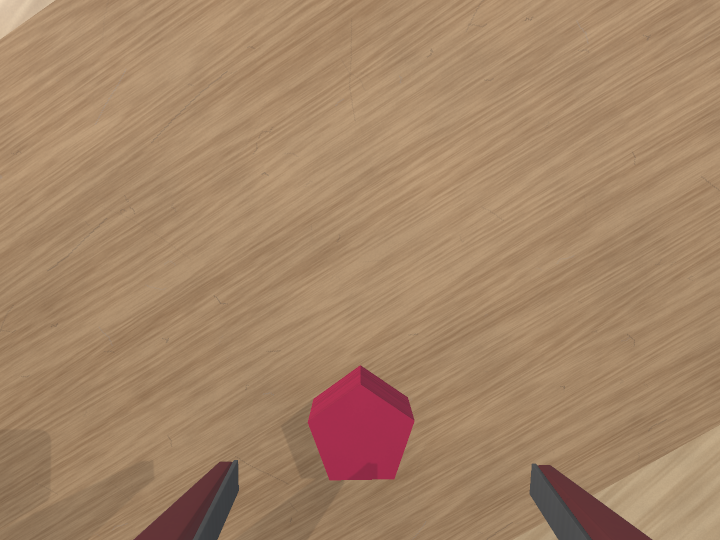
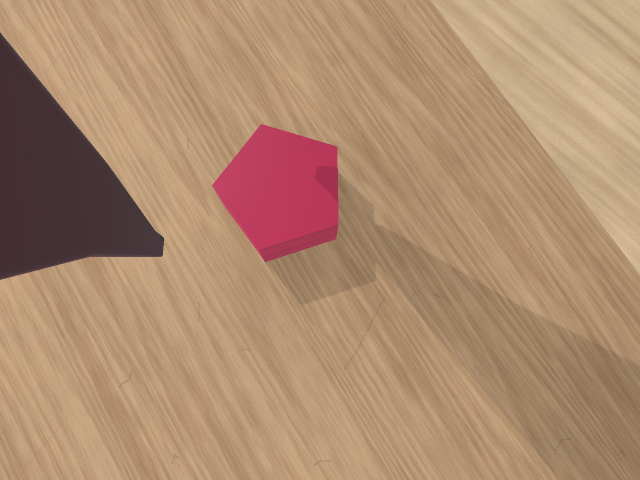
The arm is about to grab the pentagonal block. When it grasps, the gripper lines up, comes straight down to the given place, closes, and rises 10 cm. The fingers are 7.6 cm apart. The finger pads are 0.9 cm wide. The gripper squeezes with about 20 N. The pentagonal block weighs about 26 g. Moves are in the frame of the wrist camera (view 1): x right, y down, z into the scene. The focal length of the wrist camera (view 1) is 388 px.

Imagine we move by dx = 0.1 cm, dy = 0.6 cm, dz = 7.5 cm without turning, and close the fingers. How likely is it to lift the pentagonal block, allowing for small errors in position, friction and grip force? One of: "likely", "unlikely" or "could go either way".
could go either way

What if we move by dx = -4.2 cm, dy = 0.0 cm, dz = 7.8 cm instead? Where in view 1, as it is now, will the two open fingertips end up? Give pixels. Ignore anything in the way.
[199, 385] and [364, 388]

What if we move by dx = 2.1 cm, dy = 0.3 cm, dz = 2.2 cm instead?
[326, 447] and [564, 450]
